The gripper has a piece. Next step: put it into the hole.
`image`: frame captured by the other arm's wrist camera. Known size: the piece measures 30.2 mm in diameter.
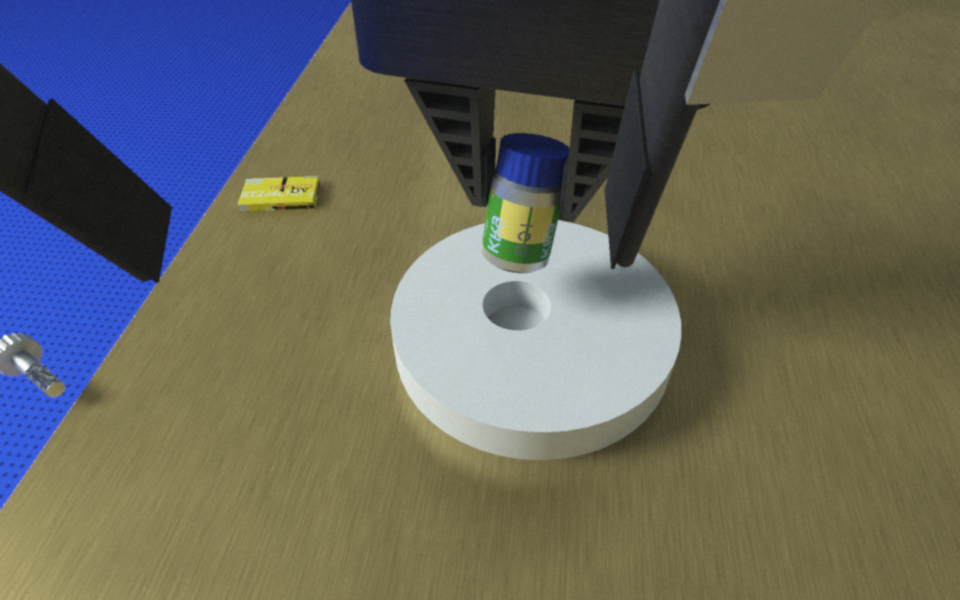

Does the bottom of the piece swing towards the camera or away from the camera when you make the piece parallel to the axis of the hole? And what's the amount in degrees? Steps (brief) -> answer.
Bottom at (514, 258)
50 mm back along its center line: (535, 149)
If it were straight, that would be at (517, 161)
The difference has a component of 16.8 px away from the camera
At about 1.43 px/mm, that's 16.8 / 1.43 = 11.7 mm
Its back end leans asin(11.7 / 50) = 14° that way, so its bottom points towards the camera
Answer: Away, 14 deg
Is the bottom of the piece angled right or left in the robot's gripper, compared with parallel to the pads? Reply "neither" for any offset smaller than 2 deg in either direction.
Left
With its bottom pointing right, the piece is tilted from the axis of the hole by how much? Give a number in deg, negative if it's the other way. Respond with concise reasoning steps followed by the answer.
Bottom at (514, 258)
50 mm back along its center line: (535, 149)
If it were straight, that would be at (517, 161)
The difference has a component of 17.1 px right
At about 2.56 px/mm, that's 17.1 / 2.56 = 6.7 mm
Its back end leans asin(6.7 / 50) = 8° that way, so its bottom points left
Answer: -8
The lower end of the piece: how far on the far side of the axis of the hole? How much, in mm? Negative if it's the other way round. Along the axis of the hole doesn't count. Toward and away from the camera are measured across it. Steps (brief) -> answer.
Bottom at (514, 258), hole at (516, 304)
Gap along the axis ≈ 24.6 mm
Pushed straight in, it lands at (512, 297)
Its miss has a component of 7.6 px away from the camera
Scale that way ≈ 1.54 px/mm
Offset = 7.6 / 1.54 = 4.9 mm
Answer: 4.9
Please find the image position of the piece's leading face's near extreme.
(514, 272)
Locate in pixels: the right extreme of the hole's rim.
(551, 306)
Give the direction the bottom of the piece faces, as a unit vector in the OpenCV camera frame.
[-0.14, 0.83, 0.54]
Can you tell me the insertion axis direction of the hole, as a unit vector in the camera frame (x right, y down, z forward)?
[0.01, 0.70, 0.72]
